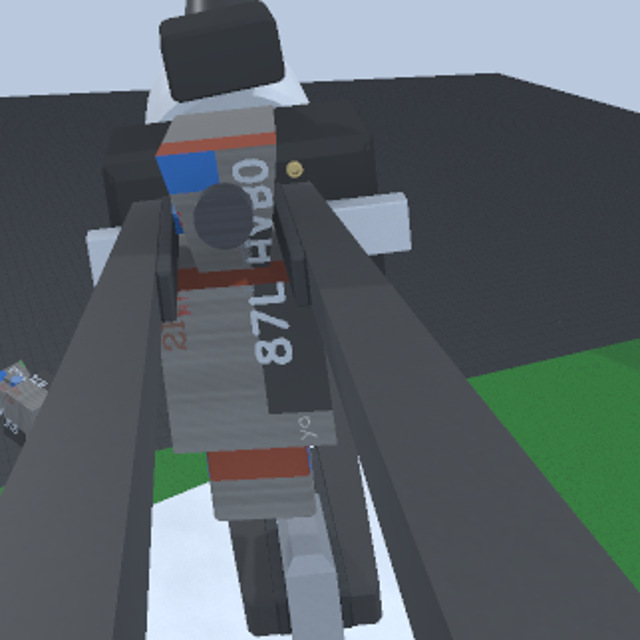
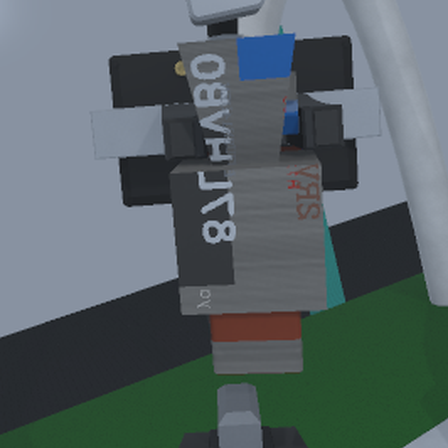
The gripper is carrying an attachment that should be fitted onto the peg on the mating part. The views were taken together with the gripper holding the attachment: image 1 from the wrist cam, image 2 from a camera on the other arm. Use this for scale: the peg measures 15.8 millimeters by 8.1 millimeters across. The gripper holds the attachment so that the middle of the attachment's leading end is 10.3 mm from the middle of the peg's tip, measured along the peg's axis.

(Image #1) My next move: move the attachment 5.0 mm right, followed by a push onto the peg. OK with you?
No. Tilt the attachment's tail end 3 degrees toward the camera, pivoting on its leading end. Turn it 5 degrees counterclockwise, as seen from its tail end. Then make that move, and guide it straight on.
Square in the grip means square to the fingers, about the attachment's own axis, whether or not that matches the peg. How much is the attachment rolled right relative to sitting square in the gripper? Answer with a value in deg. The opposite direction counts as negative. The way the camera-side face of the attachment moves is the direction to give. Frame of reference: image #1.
-5
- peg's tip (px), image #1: (301, 523)
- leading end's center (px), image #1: (264, 466)
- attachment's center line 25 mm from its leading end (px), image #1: (245, 319)
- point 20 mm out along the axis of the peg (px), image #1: (287, 409)
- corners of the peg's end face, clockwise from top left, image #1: (283, 496), (309, 493), (322, 553), (293, 556)
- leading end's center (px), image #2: (259, 346)
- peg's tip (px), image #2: (237, 397)
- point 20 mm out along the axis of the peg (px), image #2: (230, 299)
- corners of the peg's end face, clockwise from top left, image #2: (225, 384), (247, 383), (250, 411), (226, 412)
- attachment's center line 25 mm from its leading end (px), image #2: (251, 221)
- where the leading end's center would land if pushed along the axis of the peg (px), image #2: (262, 396)
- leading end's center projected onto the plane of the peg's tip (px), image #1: (272, 524)
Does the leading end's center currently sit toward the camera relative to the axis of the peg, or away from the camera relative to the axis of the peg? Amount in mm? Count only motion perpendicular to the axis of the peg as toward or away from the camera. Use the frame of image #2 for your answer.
0.3 mm toward
